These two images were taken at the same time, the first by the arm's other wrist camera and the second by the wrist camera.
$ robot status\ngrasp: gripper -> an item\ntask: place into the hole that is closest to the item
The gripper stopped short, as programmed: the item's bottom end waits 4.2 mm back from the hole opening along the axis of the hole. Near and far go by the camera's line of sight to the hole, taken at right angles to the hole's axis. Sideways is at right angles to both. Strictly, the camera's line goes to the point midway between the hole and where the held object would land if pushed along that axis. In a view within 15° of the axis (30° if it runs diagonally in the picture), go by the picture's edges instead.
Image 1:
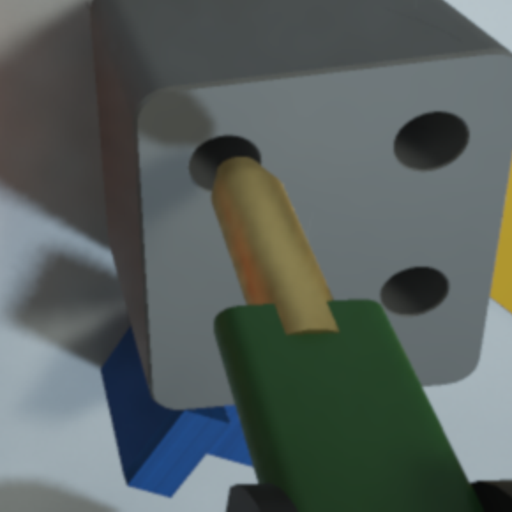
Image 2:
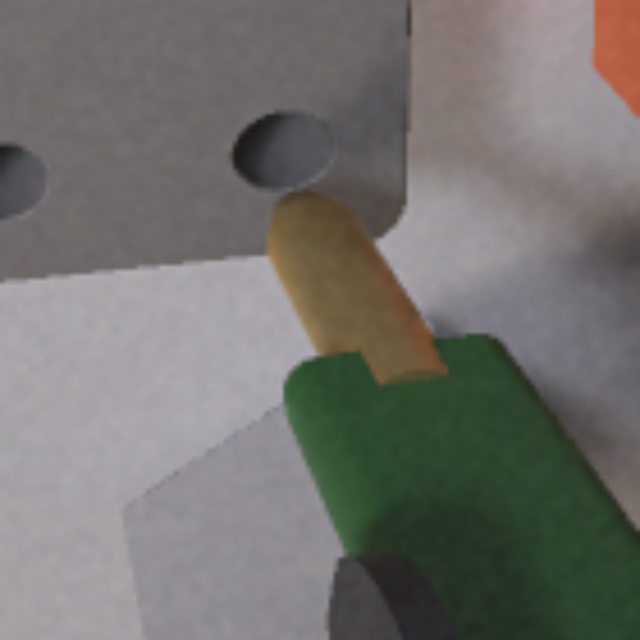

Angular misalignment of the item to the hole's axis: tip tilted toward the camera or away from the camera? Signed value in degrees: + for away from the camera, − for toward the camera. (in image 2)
8.5
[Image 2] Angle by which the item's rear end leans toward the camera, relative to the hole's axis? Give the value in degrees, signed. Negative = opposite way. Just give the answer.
8.5
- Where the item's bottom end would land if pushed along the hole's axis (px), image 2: (283, 177)
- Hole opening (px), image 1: (224, 165)
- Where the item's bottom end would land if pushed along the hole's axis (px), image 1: (224, 146)
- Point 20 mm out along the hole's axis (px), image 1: (296, 302)
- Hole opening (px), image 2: (284, 152)
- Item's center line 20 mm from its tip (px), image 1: (304, 341)
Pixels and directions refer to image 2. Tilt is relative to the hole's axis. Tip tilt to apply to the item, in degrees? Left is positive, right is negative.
-5.5°
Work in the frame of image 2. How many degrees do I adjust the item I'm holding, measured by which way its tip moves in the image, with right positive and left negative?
5.5°
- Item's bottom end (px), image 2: (299, 214)
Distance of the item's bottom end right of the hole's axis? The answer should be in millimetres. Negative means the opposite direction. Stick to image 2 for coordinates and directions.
-0.9
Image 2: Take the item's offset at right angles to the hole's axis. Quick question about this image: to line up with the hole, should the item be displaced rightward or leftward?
It should be displaced rightward.
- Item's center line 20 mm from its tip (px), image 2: (411, 409)
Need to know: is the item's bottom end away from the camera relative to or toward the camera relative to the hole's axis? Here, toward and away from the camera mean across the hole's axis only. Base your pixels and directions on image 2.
Away
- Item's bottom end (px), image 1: (237, 170)
